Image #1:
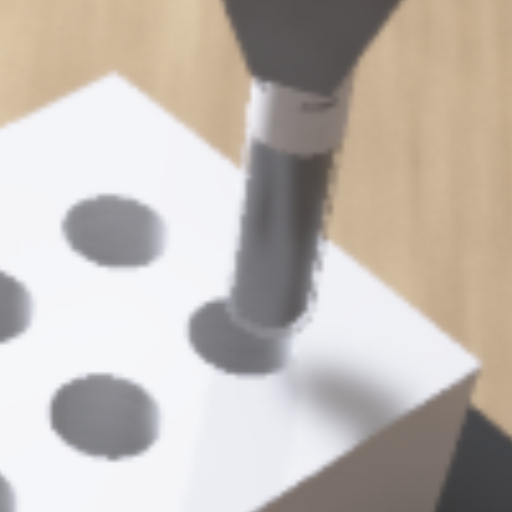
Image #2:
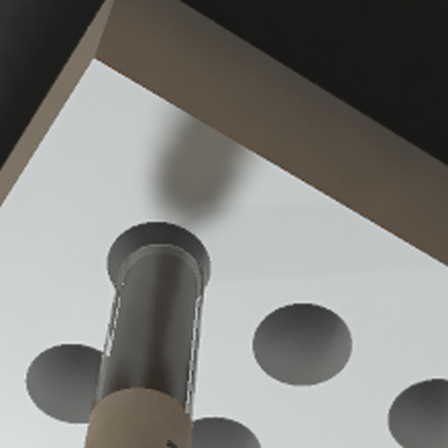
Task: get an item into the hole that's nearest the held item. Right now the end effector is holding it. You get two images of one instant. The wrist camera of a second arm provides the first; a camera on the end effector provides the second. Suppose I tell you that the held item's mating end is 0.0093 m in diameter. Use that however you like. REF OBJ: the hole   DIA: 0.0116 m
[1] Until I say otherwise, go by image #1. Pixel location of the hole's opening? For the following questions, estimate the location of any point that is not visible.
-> (242, 336)
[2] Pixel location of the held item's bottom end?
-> (267, 309)
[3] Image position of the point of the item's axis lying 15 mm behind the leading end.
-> (285, 198)
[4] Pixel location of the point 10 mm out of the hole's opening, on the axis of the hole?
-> (257, 266)
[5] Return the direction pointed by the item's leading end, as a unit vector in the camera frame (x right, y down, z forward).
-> [0.00, 0.63, 0.77]
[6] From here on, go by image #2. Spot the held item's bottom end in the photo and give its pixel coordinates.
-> (162, 276)
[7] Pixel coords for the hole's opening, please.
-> (159, 267)
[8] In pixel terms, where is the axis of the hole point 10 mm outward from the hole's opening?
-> (150, 316)
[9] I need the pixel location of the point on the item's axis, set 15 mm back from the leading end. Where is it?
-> (149, 363)
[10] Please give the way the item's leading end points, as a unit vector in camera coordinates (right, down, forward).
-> [-0.02, -0.53, 0.85]
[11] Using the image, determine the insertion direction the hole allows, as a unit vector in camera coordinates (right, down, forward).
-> [-0.02, -0.49, 0.87]
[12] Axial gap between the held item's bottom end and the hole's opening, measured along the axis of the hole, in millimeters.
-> 5 mm
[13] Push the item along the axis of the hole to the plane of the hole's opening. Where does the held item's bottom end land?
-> (166, 251)
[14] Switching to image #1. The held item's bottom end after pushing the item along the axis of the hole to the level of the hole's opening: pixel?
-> (259, 347)
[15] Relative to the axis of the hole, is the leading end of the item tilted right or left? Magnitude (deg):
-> 2.8° right
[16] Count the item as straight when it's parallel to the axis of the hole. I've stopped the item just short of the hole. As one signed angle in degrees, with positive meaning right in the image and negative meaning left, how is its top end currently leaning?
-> -2.8°
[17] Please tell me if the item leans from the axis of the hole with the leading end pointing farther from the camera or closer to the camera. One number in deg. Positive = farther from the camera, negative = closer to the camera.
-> 0.0
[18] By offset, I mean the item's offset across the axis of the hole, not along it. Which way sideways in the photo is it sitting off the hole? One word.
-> right
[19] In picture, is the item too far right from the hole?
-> Yes
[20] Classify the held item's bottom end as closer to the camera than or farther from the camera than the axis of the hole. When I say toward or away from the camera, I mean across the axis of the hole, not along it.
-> closer
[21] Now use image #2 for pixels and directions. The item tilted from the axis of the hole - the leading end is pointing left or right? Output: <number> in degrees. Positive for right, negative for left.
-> -0.7
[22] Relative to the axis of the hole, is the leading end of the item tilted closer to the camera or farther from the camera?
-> closer
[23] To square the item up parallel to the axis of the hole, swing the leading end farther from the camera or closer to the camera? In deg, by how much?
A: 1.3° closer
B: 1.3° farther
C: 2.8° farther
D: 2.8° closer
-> C
